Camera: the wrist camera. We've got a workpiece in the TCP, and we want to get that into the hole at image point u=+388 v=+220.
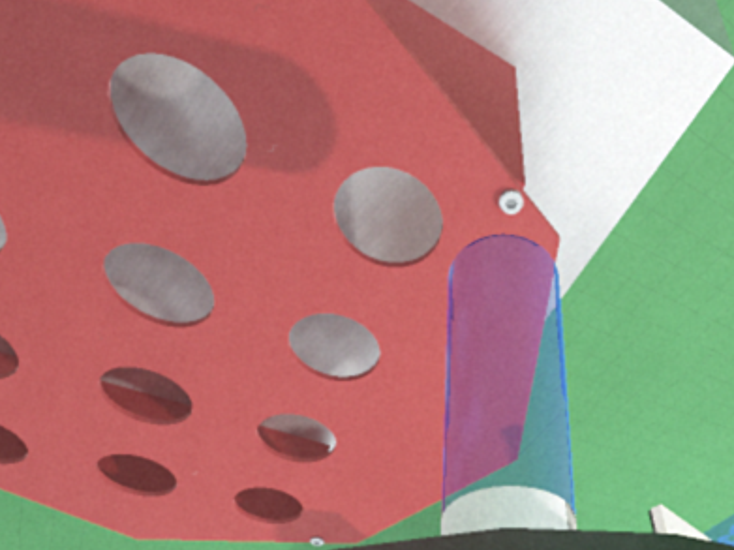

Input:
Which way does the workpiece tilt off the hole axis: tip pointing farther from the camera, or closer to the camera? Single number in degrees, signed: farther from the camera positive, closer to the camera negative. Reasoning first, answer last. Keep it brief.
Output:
If it were straight, the workpiece would be seen about 39° from end-on
It's seen about 41° from end-on
Its rear end leans 41 - 39 = 2° farther from the camera, so its tip points closer to the camera
Final answer: -2
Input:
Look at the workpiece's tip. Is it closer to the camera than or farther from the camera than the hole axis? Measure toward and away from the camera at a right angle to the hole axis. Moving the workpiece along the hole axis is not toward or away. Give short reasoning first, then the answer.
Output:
Tip at (503, 280), hole at (388, 220)
Gap along the axis ≈ 34.4 mm
Pushed straight in, it lands at (497, 169)
Its miss has a component of 59.7 px closer to the camera
Scale that way ≈ 4.34 px/mm
Offset = 59.7 / 4.34 = 13.8 mm
Final answer: Closer
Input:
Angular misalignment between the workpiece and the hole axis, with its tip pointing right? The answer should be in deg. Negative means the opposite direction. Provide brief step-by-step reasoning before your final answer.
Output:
Tip at (503, 280)
50 mm back along its center line: (508, 500)
If it were straight, that would be at (516, 495)
The difference has a component of 7.3 px left
At about 6.13 px/mm, that's 7.3 / 6.13 = 1.2 mm
Its rear end leans asin(1.2 / 50) = 1° that way, so its tip points right
Final answer: +1
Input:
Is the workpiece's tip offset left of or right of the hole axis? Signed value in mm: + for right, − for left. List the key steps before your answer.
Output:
Tip at (503, 280), hole at (388, 220)
Gap along the axis ≈ 34.4 mm
Pushed straight in, it lands at (497, 169)
Its miss has a component of 109.0 px right
Scale that way ≈ 4.55 px/mm
Offset = 109.0 / 4.55 = 24.0 mm
Final answer: +24.0
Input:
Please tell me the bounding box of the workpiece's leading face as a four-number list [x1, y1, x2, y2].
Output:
[453, 236, 553, 319]
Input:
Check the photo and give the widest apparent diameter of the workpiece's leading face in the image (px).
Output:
100 px
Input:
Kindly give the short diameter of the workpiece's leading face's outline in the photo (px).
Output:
83 px
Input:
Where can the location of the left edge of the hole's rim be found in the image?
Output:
(333, 217)
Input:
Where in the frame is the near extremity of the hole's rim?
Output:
(384, 167)
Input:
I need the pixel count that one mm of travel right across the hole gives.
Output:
4.5
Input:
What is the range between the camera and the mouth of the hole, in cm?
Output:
18.1 cm
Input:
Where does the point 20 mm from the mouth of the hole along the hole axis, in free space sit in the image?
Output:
(385, 281)
